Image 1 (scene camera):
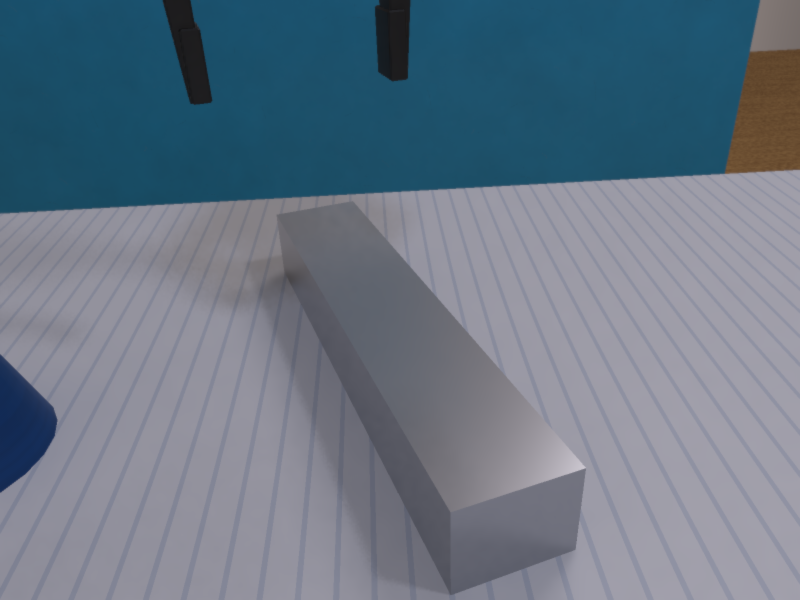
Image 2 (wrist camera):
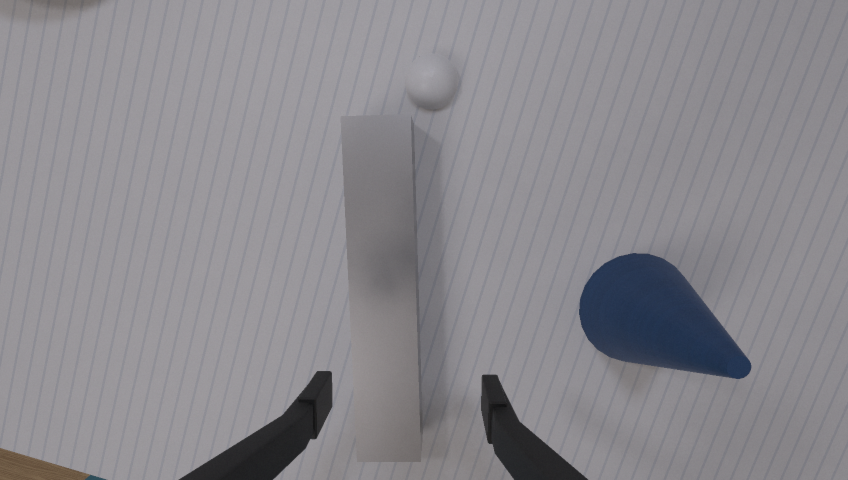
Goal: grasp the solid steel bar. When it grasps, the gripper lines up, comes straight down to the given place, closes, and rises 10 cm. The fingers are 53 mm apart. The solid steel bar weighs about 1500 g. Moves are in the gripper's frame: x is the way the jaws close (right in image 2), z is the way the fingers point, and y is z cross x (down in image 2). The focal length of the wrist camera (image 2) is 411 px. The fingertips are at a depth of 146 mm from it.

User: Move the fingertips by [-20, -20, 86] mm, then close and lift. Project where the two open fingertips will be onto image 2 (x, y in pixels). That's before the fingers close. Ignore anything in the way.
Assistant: [335, 283] and [429, 284]

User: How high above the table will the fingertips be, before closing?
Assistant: 14 mm

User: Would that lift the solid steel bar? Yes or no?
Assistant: Yes

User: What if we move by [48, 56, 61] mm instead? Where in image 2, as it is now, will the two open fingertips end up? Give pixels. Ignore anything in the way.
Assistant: [457, 438] and [560, 441]

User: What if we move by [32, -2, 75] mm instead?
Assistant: [427, 322] and [526, 323]

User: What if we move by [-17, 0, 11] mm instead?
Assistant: [295, 375] and [432, 378]

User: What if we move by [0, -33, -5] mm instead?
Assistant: [327, 303] and [485, 305]

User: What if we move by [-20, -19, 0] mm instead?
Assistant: [275, 337] and [425, 339]

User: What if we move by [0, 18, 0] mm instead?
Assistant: [333, 436] and [480, 440]

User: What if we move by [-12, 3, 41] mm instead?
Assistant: [329, 351] and [444, 353]
